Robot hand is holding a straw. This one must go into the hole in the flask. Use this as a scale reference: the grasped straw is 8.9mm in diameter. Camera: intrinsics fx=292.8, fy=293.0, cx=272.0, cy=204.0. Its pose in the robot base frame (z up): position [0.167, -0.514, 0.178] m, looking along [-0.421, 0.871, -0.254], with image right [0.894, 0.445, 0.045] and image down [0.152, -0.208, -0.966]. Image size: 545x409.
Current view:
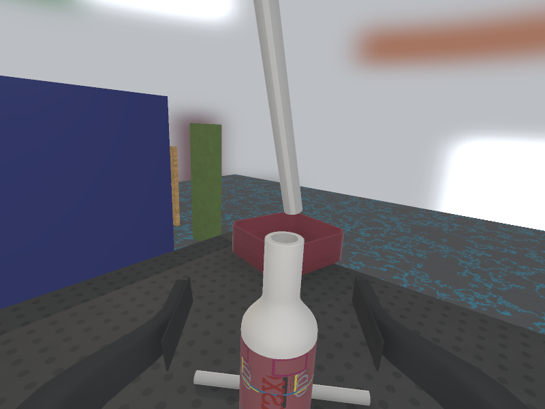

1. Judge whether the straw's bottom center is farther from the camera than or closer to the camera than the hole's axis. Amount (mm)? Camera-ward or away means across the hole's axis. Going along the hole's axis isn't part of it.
2.8 mm farther

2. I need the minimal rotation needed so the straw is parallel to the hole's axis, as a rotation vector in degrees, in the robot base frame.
[-17, 4, 0]

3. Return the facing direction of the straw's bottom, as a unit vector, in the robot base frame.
[0.07, 0.28, -0.96]

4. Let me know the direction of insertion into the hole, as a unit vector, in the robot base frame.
[0.00, 0.00, -1.00]

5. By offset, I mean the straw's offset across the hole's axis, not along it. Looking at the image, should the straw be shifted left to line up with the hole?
Yes

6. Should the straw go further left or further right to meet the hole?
left

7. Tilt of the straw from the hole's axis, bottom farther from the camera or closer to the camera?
farther

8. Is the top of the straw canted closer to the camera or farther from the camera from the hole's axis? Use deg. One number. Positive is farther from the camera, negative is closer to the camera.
-14

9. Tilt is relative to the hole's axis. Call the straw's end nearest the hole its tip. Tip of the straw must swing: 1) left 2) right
1

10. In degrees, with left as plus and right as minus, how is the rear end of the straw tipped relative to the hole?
+10°
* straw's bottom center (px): [293, 210]
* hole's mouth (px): [284, 237]
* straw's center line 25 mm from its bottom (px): [287, 161]
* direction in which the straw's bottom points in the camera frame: [0.15, 0.88, 0.46]
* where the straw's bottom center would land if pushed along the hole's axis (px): [291, 236]
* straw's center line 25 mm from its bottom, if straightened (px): [296, 158]
